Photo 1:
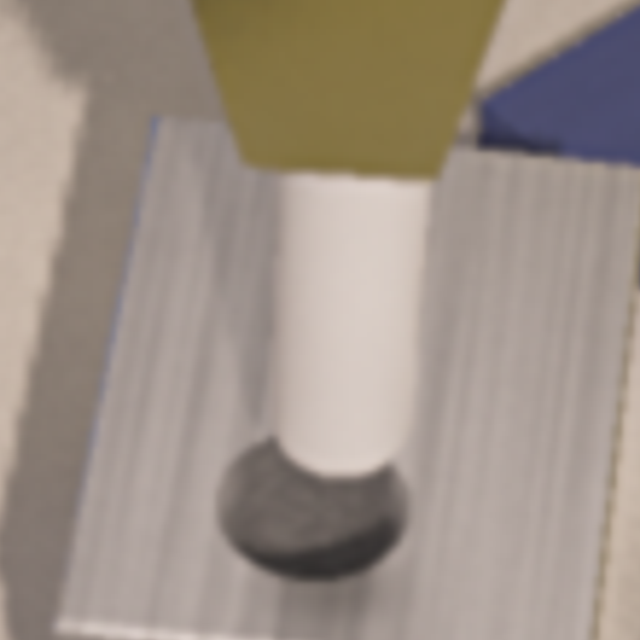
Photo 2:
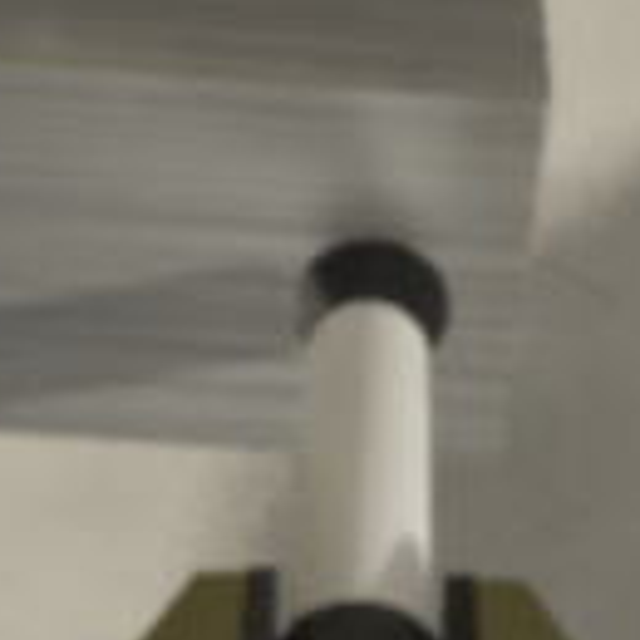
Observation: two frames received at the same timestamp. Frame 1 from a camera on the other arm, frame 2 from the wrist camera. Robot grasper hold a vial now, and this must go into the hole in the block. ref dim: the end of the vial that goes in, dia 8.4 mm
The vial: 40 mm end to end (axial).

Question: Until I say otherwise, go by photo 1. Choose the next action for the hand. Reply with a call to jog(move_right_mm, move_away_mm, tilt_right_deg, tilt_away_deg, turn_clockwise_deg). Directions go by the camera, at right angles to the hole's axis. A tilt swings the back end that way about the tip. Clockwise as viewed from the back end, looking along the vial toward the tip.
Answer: jog(-1.4, 0.0, 0, 0, 0)
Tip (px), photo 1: (340, 426)
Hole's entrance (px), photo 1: (313, 505)
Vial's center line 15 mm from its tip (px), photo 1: (349, 250)
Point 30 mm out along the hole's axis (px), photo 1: (329, 150)
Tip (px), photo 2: (367, 347)
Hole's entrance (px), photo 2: (370, 308)
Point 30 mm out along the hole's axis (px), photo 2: (362, 565)
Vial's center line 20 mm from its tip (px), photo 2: (362, 521)
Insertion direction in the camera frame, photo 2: [0.01, -0.67, 0.74]
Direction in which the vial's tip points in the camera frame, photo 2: [0.01, -0.67, 0.74]
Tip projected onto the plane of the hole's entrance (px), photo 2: (369, 292)
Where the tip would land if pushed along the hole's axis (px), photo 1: (335, 506)
